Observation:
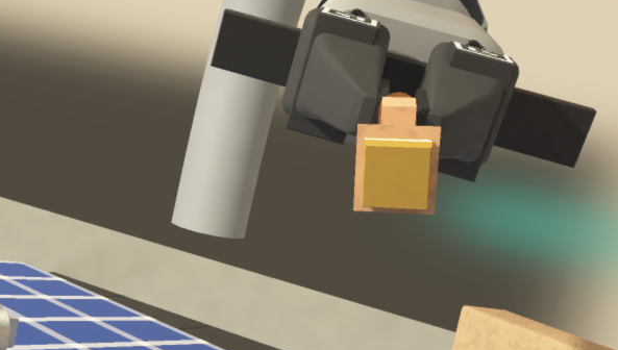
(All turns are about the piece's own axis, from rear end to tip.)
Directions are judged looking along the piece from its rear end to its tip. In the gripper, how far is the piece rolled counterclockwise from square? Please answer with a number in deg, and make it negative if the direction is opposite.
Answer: -14
